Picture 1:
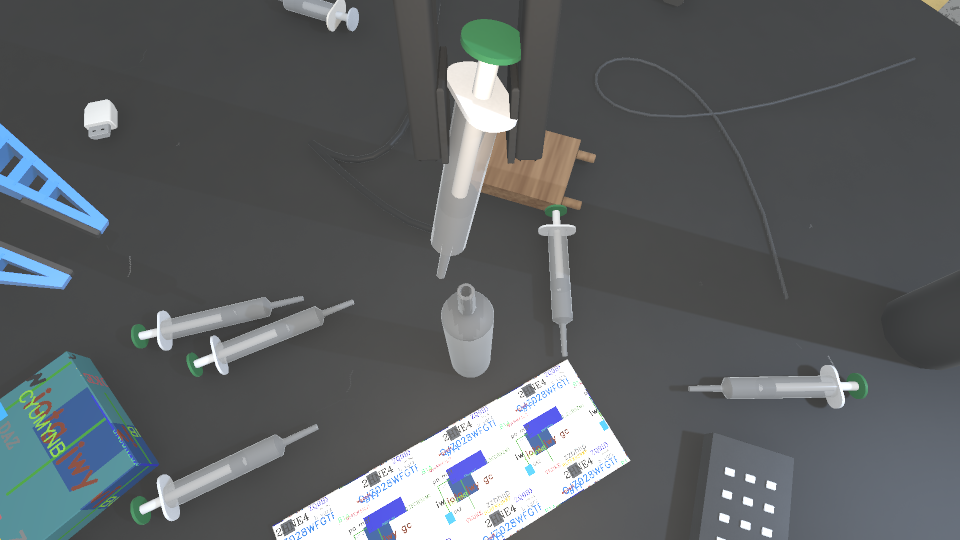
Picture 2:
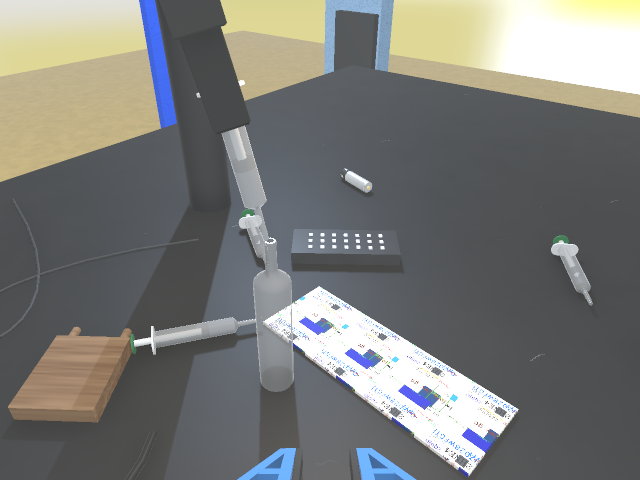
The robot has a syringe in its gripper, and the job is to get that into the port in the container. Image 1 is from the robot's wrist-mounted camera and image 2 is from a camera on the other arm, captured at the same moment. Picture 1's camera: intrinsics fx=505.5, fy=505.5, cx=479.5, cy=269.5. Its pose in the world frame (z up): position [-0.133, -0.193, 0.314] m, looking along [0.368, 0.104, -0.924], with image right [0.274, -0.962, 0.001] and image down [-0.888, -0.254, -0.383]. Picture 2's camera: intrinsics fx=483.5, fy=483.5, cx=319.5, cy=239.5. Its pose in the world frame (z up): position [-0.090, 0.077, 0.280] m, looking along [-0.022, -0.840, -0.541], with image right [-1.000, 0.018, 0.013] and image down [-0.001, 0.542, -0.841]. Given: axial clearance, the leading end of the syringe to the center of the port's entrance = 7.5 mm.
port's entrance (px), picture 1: x=465, y=291
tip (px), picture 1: x=440, y=275
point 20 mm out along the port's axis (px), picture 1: x=464, y=272
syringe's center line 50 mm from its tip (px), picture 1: x=459, y=190
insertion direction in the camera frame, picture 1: [0.00, 0.38, 0.92]
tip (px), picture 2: x=266, y=239
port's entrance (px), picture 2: x=270, y=240
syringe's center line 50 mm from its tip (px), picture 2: x=241, y=157
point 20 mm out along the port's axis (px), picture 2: x=268, y=211
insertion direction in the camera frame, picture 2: [-0.01, 0.84, 0.54]
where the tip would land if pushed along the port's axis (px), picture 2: x=267, y=250
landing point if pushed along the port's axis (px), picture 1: x=442, y=282

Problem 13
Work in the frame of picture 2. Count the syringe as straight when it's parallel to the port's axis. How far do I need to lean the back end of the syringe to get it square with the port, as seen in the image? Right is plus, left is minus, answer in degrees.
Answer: 12°

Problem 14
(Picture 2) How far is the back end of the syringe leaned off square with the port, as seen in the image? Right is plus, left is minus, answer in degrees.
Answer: -12°

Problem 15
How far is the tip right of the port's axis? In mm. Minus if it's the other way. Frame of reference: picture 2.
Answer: -2.1

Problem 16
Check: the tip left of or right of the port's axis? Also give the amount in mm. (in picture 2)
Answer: left, 2.1 mm

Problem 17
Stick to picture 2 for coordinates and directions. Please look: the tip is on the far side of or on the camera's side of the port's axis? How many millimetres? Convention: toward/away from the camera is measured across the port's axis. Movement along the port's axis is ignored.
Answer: camera's side, 10.3 mm

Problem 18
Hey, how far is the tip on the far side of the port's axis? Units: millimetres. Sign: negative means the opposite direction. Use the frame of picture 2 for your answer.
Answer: -10.3

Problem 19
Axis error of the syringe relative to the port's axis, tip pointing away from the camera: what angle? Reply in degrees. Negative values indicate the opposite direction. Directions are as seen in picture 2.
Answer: -9

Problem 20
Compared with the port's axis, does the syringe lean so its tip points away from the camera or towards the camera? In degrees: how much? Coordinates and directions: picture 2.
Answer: towards, 9°

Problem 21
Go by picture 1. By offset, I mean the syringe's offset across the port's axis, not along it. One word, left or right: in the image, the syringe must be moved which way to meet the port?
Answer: right

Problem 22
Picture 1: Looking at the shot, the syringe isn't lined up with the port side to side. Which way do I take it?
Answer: Right
